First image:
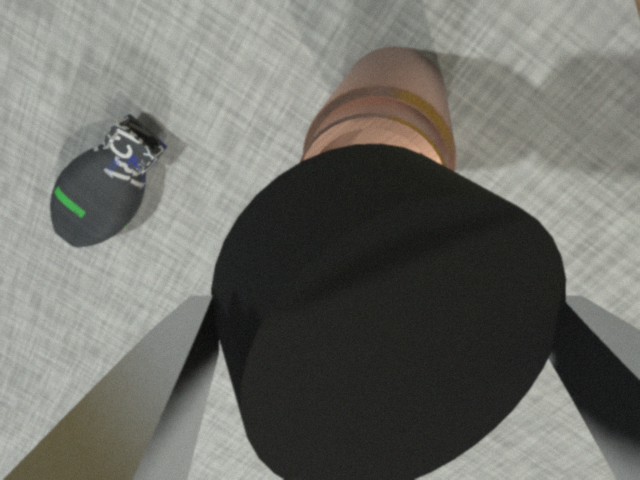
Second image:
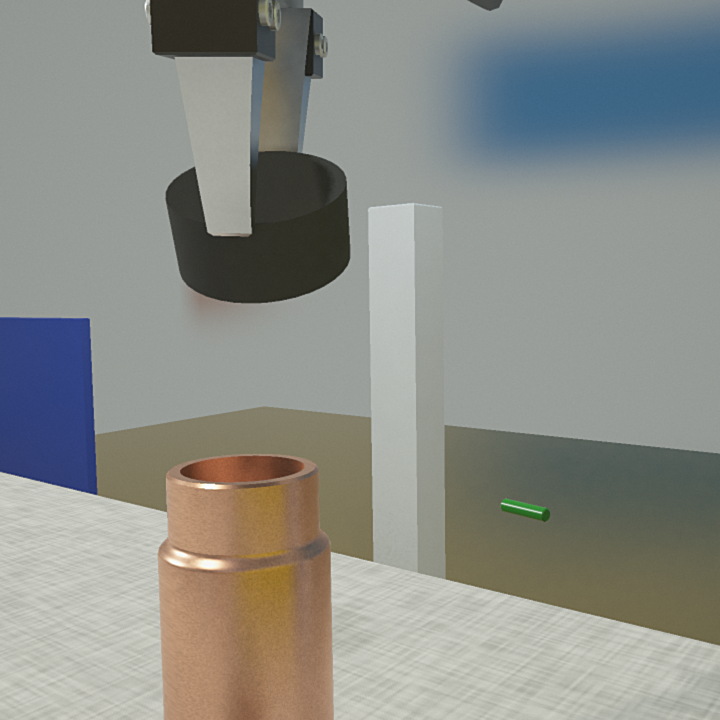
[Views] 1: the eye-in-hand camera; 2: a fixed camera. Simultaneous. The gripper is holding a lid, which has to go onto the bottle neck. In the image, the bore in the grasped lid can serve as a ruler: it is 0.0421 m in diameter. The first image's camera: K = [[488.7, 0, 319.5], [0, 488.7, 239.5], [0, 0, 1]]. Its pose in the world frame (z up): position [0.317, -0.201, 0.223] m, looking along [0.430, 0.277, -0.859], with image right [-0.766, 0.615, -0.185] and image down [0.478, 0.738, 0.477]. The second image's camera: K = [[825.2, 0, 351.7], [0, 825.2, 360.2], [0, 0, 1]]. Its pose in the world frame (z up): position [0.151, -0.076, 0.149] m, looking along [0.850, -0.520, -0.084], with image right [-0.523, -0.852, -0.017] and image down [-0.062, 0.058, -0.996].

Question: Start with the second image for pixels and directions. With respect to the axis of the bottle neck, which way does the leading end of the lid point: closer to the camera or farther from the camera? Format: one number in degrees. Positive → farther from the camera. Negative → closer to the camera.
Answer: 30

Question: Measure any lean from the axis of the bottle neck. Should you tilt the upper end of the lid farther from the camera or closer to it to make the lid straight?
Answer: farther

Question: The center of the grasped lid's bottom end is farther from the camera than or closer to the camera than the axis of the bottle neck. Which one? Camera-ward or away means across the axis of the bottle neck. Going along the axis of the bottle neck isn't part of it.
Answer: closer

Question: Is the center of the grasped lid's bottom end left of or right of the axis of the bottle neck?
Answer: right

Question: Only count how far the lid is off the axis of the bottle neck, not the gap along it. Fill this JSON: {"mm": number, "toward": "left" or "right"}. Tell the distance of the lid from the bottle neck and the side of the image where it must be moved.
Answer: {"mm": 7.5, "toward": "left"}

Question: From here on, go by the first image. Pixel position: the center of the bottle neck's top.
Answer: (370, 190)

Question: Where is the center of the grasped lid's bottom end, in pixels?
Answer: (352, 280)

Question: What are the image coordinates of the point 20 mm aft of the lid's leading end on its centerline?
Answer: (415, 359)

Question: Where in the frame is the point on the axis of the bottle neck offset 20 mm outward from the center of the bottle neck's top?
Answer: (362, 223)

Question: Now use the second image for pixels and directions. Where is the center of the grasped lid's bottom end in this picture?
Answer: (265, 259)

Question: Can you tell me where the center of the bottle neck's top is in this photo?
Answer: (243, 468)

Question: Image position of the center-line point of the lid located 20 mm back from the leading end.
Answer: (256, 188)

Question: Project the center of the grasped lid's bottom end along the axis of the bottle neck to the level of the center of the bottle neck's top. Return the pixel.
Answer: (270, 470)

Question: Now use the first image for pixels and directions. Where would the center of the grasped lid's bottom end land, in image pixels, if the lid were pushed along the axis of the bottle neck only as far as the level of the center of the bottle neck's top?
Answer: (380, 161)

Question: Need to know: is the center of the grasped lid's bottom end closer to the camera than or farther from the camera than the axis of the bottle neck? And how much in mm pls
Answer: closer, 8.5 mm

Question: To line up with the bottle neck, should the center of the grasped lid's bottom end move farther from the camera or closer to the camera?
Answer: farther
